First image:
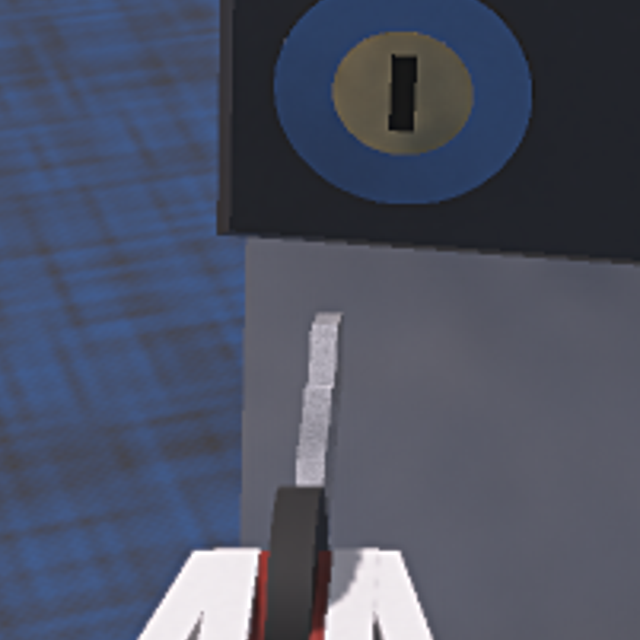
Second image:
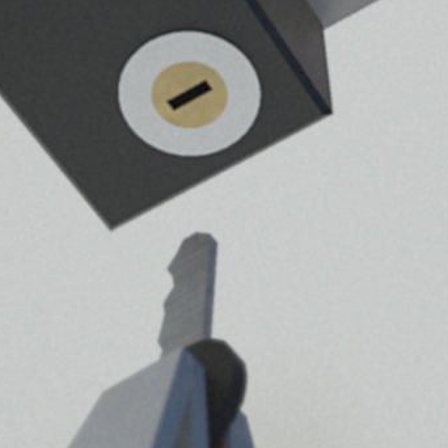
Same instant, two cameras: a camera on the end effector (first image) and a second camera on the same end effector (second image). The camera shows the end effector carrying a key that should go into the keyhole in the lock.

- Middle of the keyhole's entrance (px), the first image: [403, 93]
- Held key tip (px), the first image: [329, 325]
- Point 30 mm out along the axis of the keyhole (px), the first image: [382, 247]
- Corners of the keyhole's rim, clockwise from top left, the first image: [392, 54], [417, 56], [413, 132], [388, 130]
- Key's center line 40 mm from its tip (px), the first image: [300, 623]
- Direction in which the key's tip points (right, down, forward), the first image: [0.00, -0.49, 0.87]
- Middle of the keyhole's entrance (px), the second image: [189, 95]
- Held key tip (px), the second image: [193, 240]
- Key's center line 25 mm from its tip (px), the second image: [184, 334]
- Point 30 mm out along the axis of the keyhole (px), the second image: [183, 180]
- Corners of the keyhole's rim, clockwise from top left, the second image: [166, 101], [205, 79], [213, 89], [173, 111]
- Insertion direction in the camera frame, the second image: [-0.02, -0.51, 0.86]
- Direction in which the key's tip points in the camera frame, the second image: [0.00, -0.49, 0.87]
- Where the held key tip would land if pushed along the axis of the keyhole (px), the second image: [200, 109]
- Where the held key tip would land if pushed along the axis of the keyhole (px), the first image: [367, 92]
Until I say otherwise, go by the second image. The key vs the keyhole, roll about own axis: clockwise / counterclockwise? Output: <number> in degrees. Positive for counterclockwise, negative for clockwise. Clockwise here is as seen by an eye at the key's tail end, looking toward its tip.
+4
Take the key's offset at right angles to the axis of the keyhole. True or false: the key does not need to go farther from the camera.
True
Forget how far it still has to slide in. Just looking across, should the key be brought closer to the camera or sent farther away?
closer
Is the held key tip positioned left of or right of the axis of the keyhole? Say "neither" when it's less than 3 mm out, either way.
neither
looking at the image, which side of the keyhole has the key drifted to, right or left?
right
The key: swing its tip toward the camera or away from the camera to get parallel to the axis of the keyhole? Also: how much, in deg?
Toward, 1°
